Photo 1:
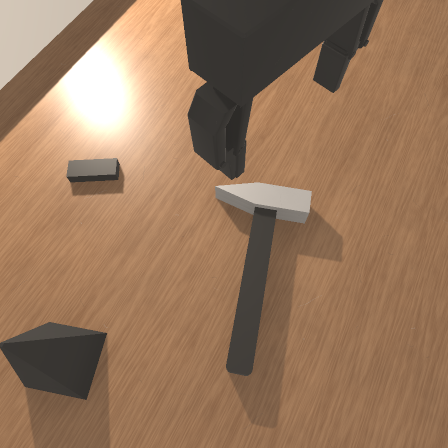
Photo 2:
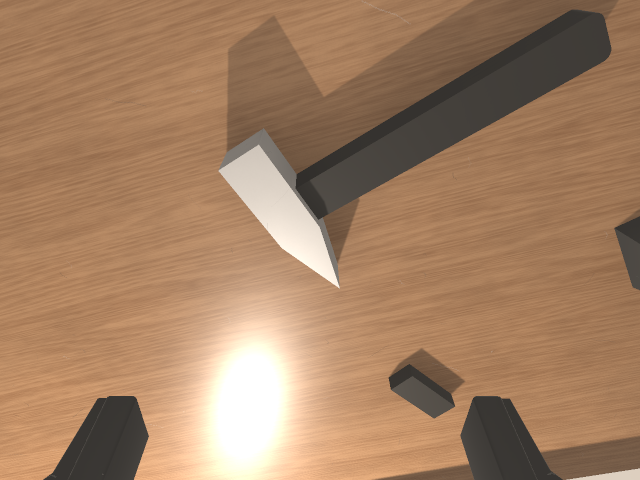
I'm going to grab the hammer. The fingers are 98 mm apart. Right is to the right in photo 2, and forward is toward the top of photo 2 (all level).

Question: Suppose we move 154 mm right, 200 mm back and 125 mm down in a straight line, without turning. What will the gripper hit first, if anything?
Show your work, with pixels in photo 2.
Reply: Path of the gripper's tip: [306, 416] to [500, 429]
Height above the table: 155 mm to 30 mm
Nothing is in the way.
Answer: Nothing
